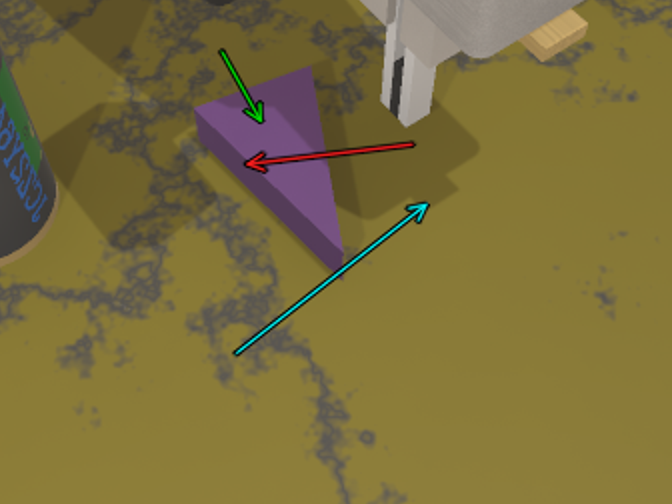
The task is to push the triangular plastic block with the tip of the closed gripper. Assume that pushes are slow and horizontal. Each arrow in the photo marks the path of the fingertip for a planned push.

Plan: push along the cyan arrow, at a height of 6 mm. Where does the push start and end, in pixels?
From (236, 353) to (425, 204)

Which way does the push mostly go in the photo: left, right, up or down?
right

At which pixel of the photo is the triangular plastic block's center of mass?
(281, 154)

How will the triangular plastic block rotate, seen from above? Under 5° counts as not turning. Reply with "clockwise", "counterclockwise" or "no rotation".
counterclockwise
